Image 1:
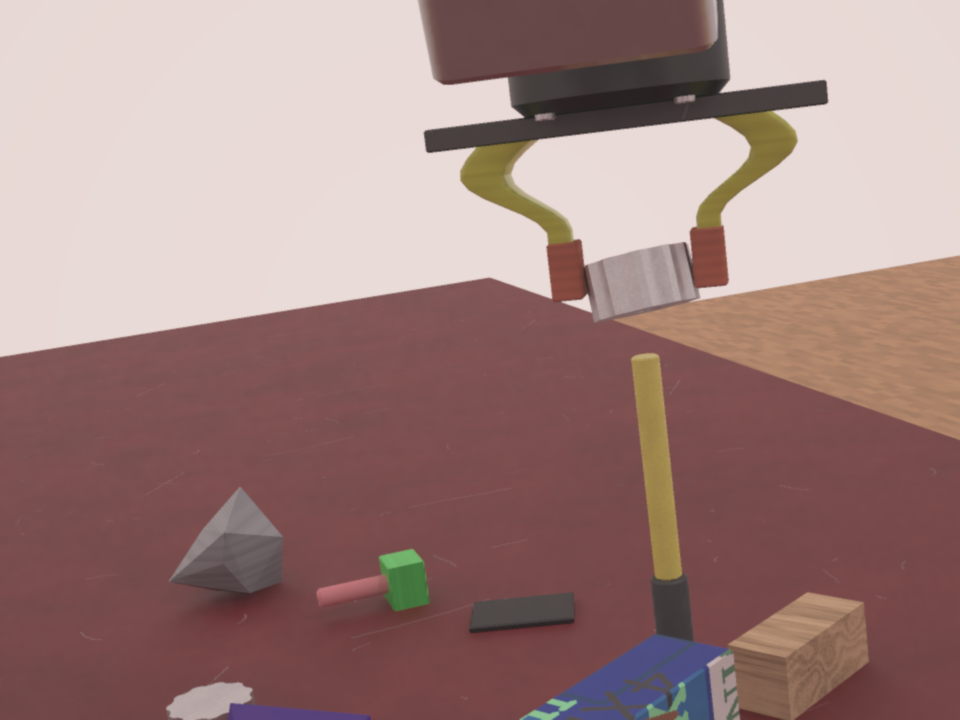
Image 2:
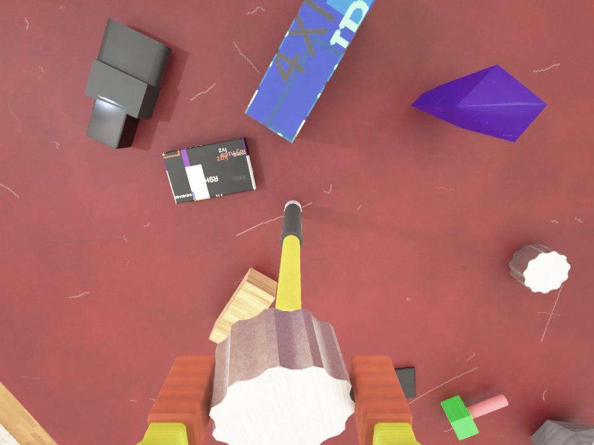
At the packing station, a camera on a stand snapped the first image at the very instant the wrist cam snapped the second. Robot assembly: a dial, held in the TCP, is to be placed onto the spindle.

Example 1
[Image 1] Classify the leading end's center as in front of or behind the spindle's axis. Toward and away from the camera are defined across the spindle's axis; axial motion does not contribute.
Behind
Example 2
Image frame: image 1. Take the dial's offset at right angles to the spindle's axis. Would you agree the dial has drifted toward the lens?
No
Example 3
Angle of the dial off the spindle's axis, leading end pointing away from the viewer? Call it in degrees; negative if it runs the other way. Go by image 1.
-12
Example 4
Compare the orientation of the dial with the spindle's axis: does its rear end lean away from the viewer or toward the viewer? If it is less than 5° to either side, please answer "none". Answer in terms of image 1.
Away
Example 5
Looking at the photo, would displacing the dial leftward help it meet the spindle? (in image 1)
Yes
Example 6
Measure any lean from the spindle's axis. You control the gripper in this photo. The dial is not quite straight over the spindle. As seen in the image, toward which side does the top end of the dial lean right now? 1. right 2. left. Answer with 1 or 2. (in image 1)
2
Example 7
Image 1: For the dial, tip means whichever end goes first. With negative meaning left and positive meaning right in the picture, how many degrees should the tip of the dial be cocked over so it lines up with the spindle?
-7°
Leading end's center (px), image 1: x=647, y=310
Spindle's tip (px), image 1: x=645, y=356
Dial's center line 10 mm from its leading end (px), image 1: x=638, y=272
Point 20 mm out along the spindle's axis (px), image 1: x=636, y=280
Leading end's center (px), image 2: x=278, y=354
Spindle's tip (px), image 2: x=287, y=321
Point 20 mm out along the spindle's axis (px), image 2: x=284, y=376
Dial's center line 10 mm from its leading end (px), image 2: x=282, y=393
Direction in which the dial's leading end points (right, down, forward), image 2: [-0.14, -0.46, 0.88]
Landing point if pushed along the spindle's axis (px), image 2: x=280, y=323
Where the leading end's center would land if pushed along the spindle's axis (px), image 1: x=652, y=354
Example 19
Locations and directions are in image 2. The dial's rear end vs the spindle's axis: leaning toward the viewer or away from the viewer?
Away
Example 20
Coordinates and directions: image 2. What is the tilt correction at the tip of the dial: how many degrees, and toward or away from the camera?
11° away from the camera
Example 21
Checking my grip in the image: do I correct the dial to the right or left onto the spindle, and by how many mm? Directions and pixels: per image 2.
Right, 1.7 mm
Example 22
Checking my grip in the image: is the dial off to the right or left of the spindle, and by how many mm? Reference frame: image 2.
Left, 1.7 mm
